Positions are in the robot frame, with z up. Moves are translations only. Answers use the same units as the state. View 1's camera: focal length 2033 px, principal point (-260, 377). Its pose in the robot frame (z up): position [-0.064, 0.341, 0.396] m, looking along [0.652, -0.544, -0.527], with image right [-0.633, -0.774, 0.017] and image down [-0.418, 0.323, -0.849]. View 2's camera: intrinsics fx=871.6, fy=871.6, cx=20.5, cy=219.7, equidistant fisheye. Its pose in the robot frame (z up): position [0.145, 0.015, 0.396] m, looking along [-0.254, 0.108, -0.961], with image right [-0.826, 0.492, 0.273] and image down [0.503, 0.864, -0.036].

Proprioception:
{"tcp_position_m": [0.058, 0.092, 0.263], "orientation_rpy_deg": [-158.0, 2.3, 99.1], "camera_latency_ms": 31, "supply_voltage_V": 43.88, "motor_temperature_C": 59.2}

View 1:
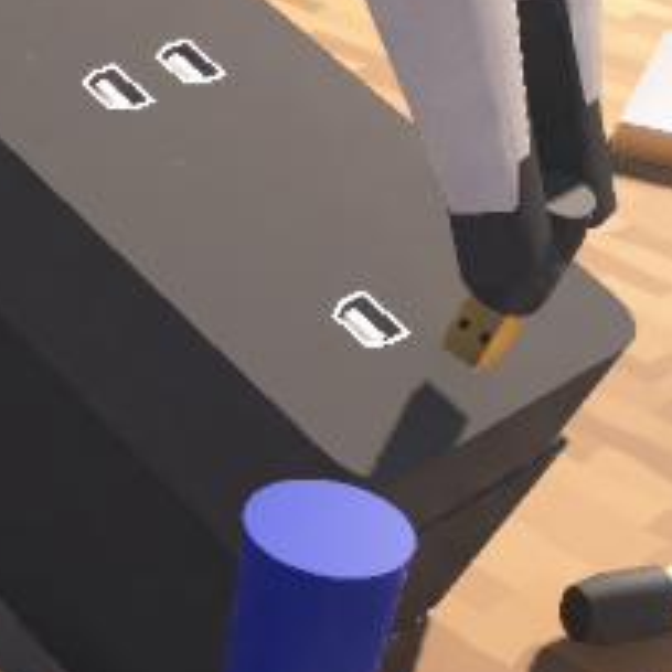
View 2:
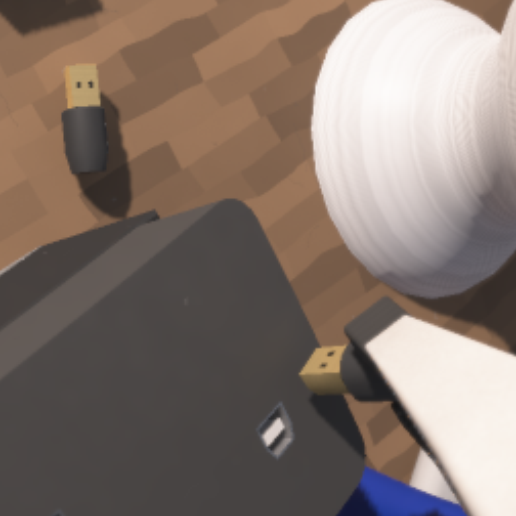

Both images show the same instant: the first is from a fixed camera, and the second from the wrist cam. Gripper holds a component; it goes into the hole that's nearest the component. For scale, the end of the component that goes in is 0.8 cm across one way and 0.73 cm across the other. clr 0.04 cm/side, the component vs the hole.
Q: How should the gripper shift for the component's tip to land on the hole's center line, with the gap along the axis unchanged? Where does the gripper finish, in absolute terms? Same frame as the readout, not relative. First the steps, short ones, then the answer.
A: Now at [0.058, 0.092, 0.263]
Move by [0.013, 0.005, 0.004]
x: 0.058 + 0.013 = 0.071
y: 0.092 + 0.005 = 0.097
z: 0.263 + 0.004 = 0.267
=> [0.071, 0.097, 0.267]
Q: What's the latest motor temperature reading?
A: 59.2 C
